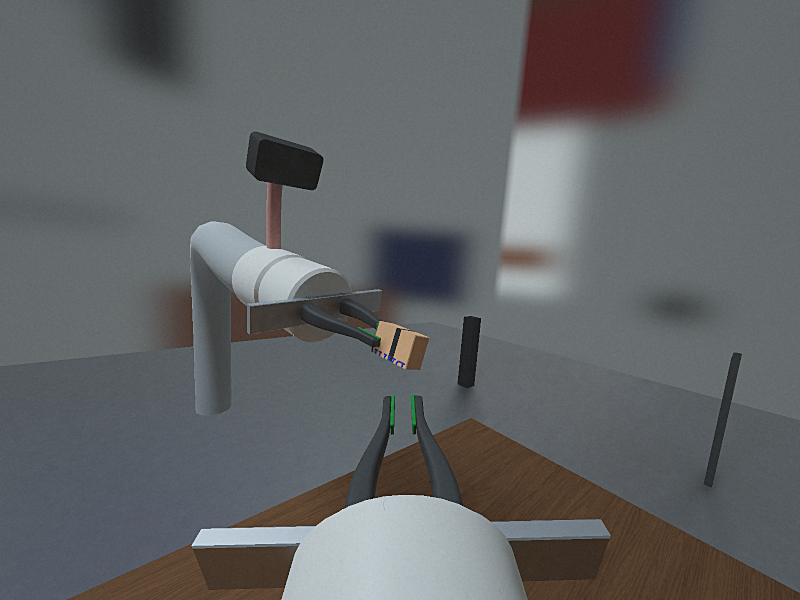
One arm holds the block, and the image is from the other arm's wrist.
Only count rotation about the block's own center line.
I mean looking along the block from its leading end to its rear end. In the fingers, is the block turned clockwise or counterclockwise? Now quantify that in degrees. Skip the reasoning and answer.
Clockwise, 16.8 degrees
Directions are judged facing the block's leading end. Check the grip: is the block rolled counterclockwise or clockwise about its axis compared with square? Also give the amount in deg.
Clockwise, 16.8 degrees
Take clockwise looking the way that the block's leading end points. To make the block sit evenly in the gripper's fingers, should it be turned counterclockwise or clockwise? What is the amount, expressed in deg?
Clockwise, 16.8 degrees
